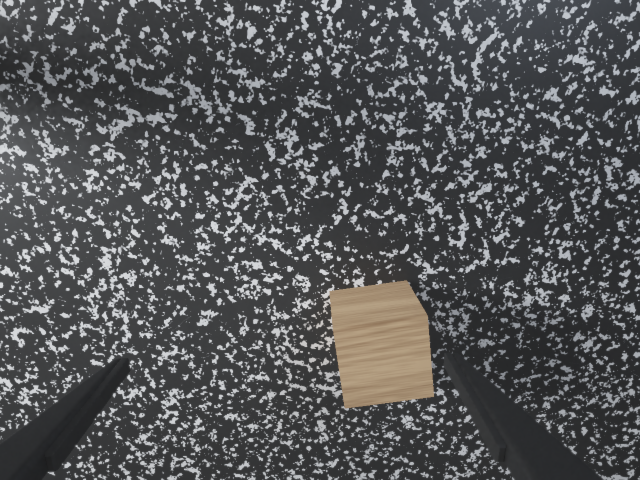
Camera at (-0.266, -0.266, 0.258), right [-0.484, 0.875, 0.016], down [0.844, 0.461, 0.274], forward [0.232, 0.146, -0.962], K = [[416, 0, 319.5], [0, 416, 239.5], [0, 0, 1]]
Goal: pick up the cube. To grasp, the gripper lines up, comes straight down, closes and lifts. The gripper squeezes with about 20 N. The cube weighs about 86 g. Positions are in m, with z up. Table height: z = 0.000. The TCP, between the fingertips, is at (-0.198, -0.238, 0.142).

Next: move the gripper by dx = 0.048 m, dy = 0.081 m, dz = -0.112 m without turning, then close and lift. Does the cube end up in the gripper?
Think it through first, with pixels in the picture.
Open fingertips: (297, 376) and (454, 374)
Their height above the table: 0.030 m
Way in: clear.
The fingers overlap it by 0.022 m from their tips.
Width at the pads: 0.052 m
Once gripped, the pads press on it head-on.
Weight: about 86 g
Center of mass: (377, 340), 0.025 m horizontally from the middle of where it's gripped
The pads can hold that.
Answer: Yes.
